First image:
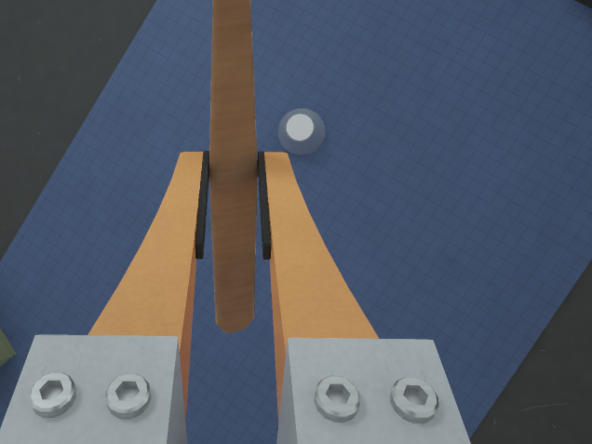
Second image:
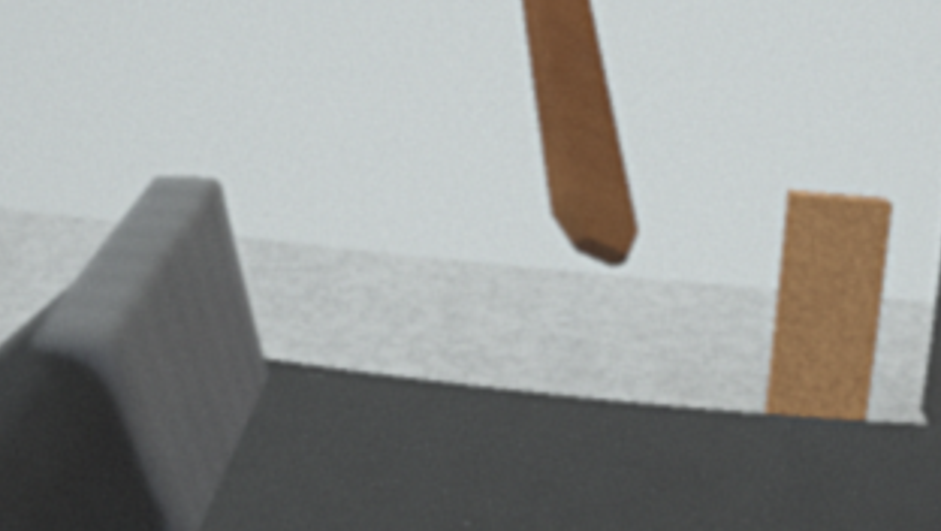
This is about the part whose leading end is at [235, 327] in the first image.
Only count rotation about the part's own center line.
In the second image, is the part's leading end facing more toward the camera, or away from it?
toward
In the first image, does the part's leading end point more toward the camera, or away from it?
away
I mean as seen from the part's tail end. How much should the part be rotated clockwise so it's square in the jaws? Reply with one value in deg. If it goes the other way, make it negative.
18
